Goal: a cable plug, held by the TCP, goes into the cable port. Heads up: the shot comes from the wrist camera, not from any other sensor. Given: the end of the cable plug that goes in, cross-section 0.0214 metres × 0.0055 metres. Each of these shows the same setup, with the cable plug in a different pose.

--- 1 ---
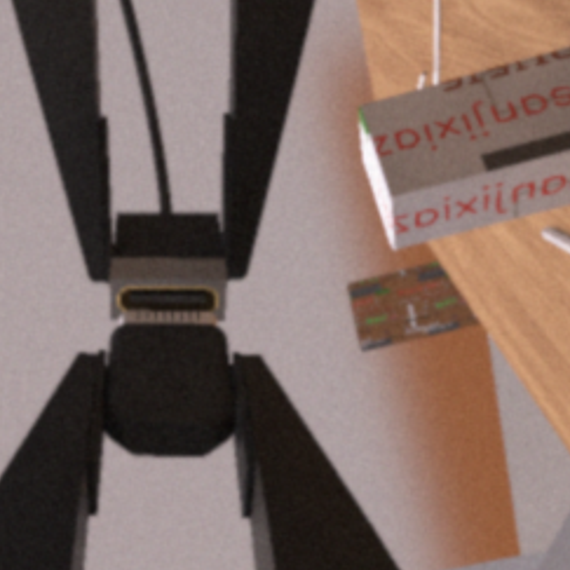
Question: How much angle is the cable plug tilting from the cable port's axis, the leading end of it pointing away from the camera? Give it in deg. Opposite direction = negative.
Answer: 0
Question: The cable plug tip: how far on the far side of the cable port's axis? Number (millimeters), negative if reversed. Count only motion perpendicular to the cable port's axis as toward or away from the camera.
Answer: 0.0
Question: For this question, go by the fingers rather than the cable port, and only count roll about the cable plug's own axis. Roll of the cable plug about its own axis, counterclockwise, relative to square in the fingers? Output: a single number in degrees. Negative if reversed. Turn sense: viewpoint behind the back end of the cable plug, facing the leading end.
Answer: 0
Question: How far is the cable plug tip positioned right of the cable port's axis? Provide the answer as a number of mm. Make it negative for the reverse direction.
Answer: 0.0
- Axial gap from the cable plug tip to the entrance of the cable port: 10.4 mm

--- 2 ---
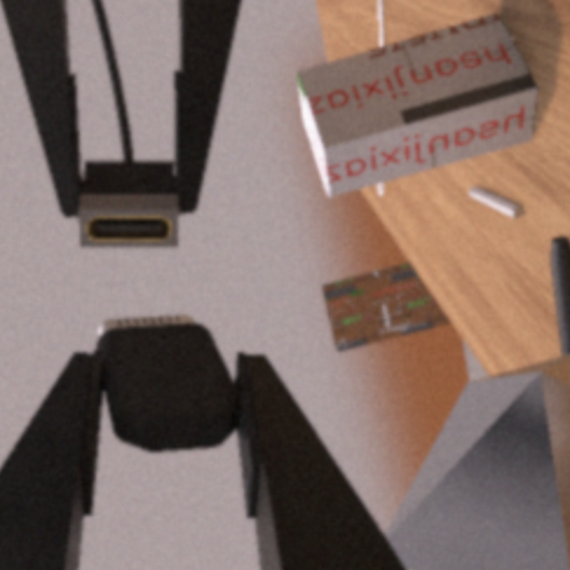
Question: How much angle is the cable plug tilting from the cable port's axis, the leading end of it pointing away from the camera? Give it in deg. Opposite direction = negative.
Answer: 3
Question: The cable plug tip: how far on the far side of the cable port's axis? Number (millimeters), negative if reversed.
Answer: 0.4
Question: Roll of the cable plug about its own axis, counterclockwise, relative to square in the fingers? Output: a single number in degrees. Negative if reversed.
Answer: 0
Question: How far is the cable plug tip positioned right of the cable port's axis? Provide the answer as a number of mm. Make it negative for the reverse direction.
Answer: 4.3
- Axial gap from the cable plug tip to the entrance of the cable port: 55.5 mm

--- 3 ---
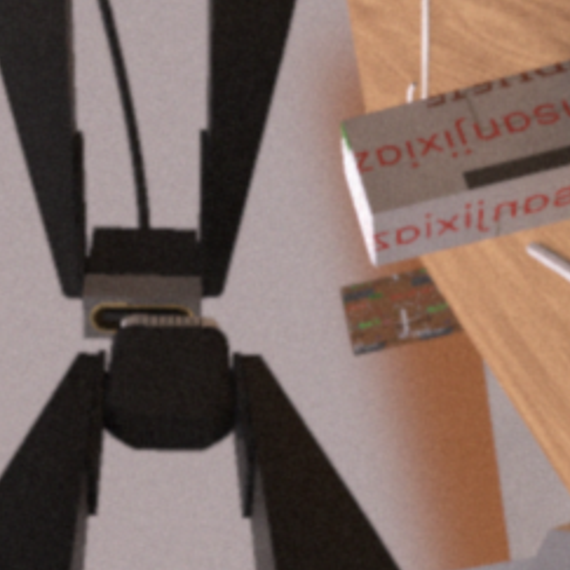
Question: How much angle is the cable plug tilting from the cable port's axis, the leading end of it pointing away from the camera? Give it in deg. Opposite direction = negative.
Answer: 3
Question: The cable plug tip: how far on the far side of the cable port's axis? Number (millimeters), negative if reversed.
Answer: -0.6
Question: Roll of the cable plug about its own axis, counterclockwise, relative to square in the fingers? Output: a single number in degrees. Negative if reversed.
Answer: 0
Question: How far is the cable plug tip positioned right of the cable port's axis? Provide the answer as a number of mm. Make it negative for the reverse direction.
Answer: 6.4
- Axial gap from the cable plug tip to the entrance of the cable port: 5.0 mm

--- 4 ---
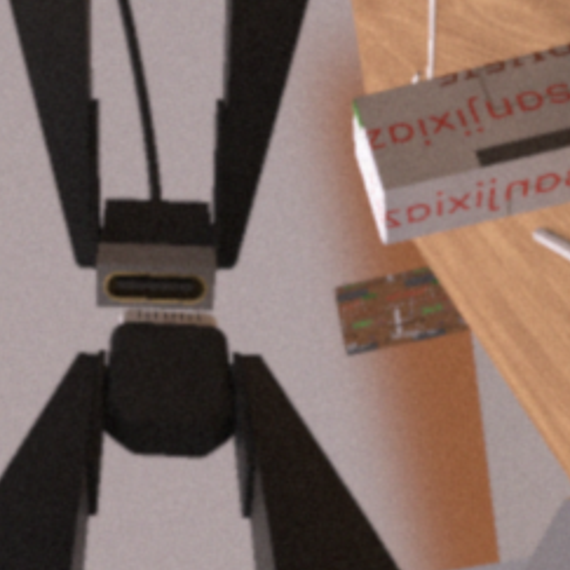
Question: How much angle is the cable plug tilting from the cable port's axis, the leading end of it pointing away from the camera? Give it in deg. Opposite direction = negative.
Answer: 0
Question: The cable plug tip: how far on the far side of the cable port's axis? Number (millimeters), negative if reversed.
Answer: 4.4
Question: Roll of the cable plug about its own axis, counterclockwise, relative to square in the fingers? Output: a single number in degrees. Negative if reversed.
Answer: -3
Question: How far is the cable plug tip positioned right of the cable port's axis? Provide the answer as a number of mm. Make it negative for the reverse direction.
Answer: 2.8
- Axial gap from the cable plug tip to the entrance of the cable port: 8.2 mm

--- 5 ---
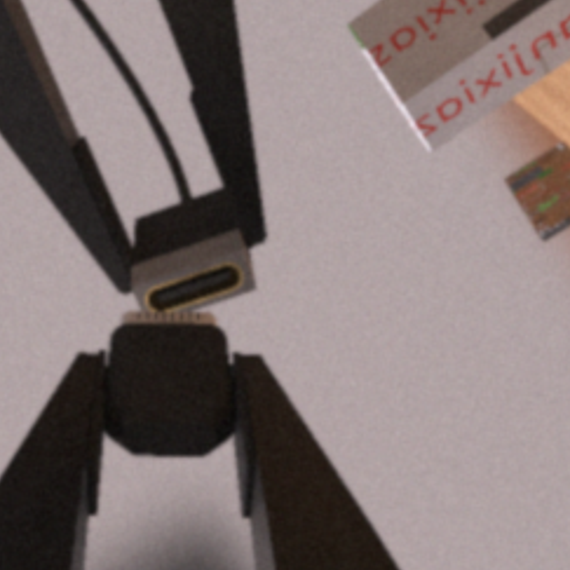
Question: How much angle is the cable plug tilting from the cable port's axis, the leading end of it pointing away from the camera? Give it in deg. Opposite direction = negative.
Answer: 1
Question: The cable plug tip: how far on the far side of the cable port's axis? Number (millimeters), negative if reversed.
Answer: 2.2
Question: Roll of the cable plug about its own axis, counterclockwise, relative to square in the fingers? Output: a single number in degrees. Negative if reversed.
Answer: 0
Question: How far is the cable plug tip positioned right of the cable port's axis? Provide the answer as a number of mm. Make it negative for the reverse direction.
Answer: -6.0
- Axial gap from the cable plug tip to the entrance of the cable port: 11.3 mm

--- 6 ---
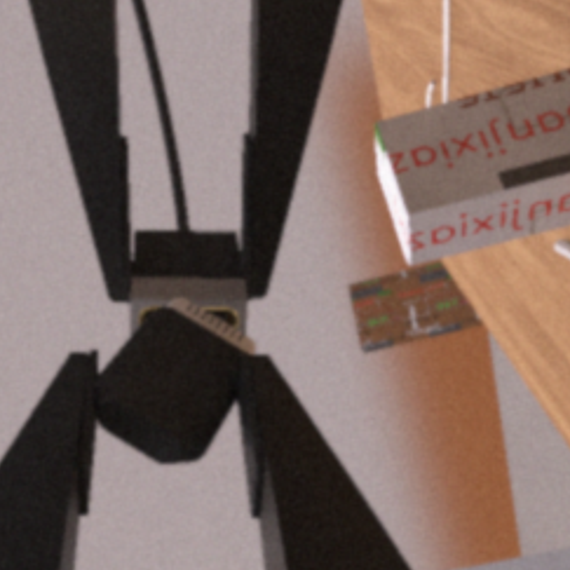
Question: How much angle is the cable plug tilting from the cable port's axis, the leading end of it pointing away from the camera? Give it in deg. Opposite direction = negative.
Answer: 3
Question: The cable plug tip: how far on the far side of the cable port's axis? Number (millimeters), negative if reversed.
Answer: -3.1
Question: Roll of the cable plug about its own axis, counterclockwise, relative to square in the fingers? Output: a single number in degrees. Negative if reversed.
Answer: -24
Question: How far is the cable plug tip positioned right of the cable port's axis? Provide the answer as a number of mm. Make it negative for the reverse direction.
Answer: 5.4
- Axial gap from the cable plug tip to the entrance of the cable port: 9.6 mm

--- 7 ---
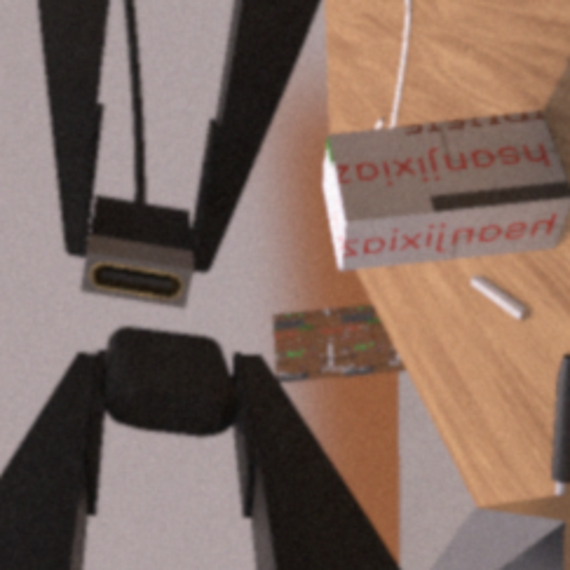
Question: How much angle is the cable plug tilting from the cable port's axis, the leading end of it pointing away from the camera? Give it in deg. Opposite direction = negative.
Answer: 12
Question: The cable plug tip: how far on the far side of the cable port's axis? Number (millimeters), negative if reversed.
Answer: 0.8
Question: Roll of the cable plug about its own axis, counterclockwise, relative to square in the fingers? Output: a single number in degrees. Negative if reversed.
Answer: -7
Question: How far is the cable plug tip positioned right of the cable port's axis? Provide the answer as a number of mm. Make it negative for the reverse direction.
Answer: 6.3
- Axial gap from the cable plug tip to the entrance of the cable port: 29.4 mm

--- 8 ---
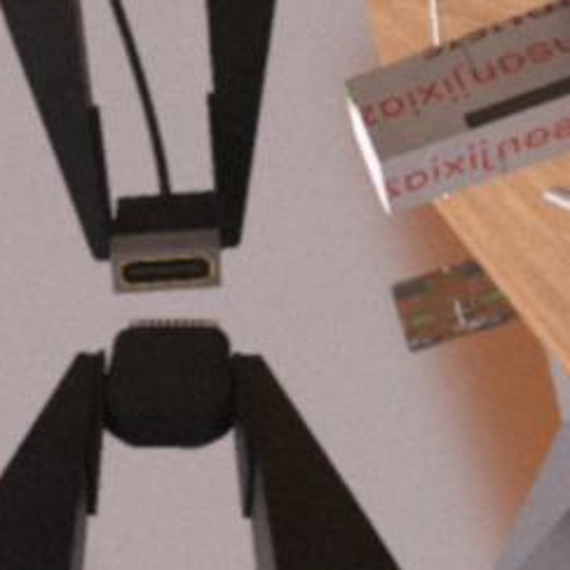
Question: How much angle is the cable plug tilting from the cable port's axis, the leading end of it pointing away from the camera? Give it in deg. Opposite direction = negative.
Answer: 4
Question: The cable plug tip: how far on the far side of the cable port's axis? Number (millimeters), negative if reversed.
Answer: 2.1
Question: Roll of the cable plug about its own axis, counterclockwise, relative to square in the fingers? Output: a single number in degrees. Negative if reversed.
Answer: 2
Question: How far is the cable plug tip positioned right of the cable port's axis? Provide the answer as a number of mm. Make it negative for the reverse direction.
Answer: 1.6
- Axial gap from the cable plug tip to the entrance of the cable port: 27.0 mm
